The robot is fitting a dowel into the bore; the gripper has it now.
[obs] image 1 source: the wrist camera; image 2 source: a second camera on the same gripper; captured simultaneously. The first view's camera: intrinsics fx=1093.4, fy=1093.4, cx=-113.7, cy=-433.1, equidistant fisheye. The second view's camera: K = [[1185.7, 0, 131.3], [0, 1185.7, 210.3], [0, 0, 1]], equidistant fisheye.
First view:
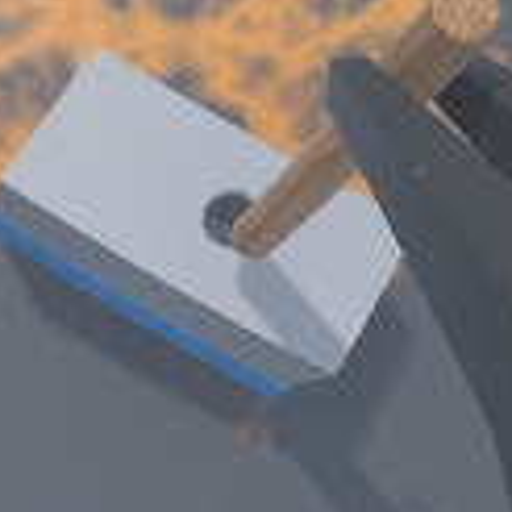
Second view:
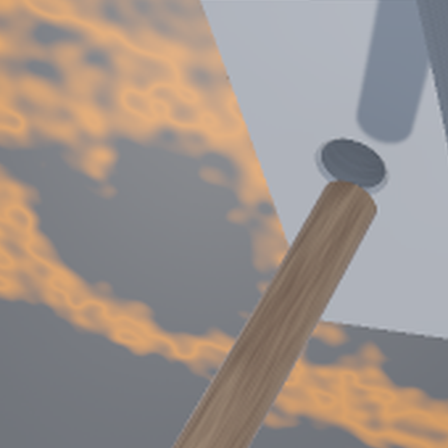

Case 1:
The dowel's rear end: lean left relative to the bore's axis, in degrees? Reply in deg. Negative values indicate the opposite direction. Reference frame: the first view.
-2

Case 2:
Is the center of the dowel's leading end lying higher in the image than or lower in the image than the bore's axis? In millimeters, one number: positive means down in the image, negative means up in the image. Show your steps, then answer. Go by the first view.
Tip at (252, 237), bore at (233, 219)
Gap along the axis ≈ 7.8 mm
Pushed straight in, it lands at (238, 247)
Its miss has a component of 28.6 px down in the image
Scale that way ≈ 6.56 px/mm
Offset = 28.6 / 6.56 = 4.4 mm
Final answer: 4.4

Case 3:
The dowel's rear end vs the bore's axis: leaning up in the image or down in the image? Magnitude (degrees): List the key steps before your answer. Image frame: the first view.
Tip at (252, 237)
50 mm back along its center line: (391, 96)
If it were straight, that would be at (384, 138)
The difference has a component of 41.3 px up in the image
At about 9.61 px/mm, that's 41.3 / 9.61 = 4.3 mm
Its rear end leans asin(4.3 / 50) = 5° that way, so its tip points down in the image
Final answer: 5° up
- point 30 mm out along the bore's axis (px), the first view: (294, 168)
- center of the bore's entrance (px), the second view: (351, 167)
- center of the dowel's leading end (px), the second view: (351, 198)
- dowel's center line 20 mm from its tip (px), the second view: (275, 334)
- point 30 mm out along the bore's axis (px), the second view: (260, 362)
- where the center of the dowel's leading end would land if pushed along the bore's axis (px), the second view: (372, 152)

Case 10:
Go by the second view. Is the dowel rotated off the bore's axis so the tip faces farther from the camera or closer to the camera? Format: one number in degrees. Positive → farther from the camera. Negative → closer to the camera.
-4

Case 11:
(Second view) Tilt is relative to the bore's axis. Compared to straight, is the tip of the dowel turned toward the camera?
Yes

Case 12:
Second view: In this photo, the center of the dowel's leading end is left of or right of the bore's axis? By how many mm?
1.5 mm right

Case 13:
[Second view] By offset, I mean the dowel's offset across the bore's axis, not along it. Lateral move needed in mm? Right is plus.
-1.5 mm

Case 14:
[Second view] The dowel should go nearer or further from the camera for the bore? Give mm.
Further, 4.1 mm.

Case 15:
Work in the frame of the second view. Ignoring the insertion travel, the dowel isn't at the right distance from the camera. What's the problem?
It's too close to the camera.
